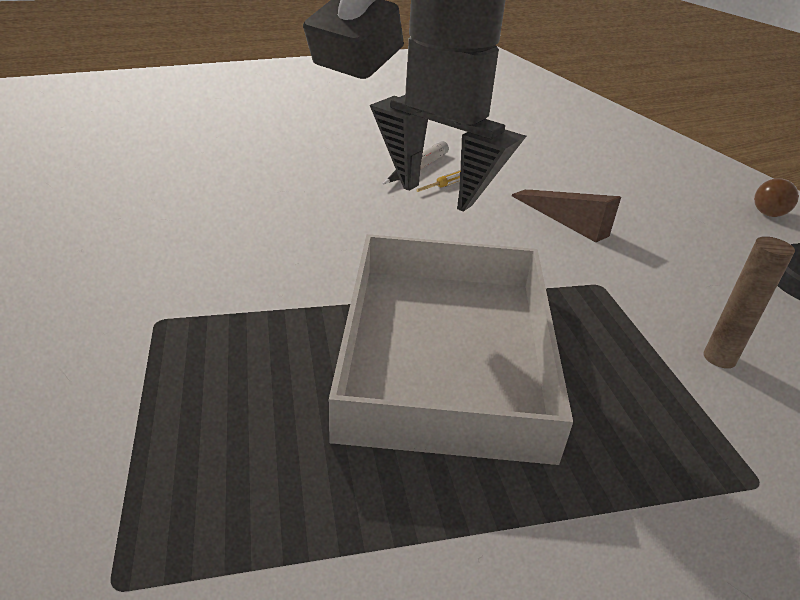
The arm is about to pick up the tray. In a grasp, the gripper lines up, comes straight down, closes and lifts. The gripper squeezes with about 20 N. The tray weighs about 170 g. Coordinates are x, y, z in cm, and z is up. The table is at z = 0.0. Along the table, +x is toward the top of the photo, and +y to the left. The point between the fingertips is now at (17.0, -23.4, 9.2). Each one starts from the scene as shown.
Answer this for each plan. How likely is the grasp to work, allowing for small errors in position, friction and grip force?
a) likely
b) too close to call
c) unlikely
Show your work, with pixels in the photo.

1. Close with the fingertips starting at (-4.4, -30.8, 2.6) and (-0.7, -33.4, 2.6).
Open fingertips: (571, 473) and (598, 427)
Their height above the table: 2.6 cm
Way in: clear.
Between the pads: nothing. They close 0.6 cm to the side of it.
Answer: c

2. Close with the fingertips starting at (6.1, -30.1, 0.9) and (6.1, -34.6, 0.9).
Open fingertips: (524, 371) and (584, 373)
Their height above the table: 0.9 cm
Way in: clear.
The fingers overlap it by 3.2 cm from their tips.
Width at the pads: 0.4 cm
Once gripped, the pads press on it head-on.
Weight: about 170 g
Center of mass: (447, 340), 7.6 cm horizontally from the middle of where it's gripped
The pads can hold that.
Answer: a

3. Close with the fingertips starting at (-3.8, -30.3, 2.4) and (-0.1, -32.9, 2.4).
Open fingertips: (559, 466) and (587, 421)
Their height above the table: 2.4 cm
Way in: clear.
The fingers overlap it by 1.5 cm from their tips.
They only catch its edge, so the first finger pushes it aside.
Answer: c

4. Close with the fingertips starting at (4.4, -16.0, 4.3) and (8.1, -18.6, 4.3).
Open fingertips: (331, 342) and (371, 311)
Their height above the table: 4.3 cm
Way in: clear.
Between the pads: nothing. They close 0.3 cm short of it.
Answer: c

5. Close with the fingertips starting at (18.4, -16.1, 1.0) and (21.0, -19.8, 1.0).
Open fingertips: (347, 268) and (388, 254)
Their height above the table: 1.0 cm
Way in: clear.
The fingers overlap it by 3.1 cm from their tips.
They meet a corner or a slope.
That's too steep for friction to hold.
Answer: c

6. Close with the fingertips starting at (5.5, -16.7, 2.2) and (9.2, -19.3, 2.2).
Open fingertips: (342, 355) and (380, 324)
Their height above the table: 2.2 cm
Way in: a finger hits the tray at (348, 340).
Answer: c

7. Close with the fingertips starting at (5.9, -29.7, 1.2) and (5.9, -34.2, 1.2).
Open fingertips: (519, 368) and (580, 371)
Their height above the table: 1.2 cm
Way in: clear.
The fingers overlap it by 2.8 cm from their tips.
Width at the pads: 0.4 cm
Once gripped, the pads press on it head-on.
Weight: about 170 g
Center of mass: (447, 340), 7.7 cm horizontally from the middle of where it's gripped
The pads can hold that.
Answer: a

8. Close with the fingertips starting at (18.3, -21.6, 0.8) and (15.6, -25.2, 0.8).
Open fingertips: (407, 273) and (449, 293)
Their height above the table: 0.8 cm
Way in: a finger hits the tray at (411, 240).
Answer: c
